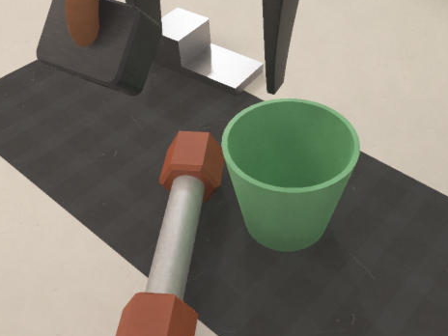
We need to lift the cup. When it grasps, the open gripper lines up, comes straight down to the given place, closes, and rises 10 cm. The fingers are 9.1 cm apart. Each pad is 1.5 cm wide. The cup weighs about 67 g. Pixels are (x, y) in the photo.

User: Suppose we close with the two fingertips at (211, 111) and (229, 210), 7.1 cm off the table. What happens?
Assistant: A finger catches its edge, and pushes it aside.
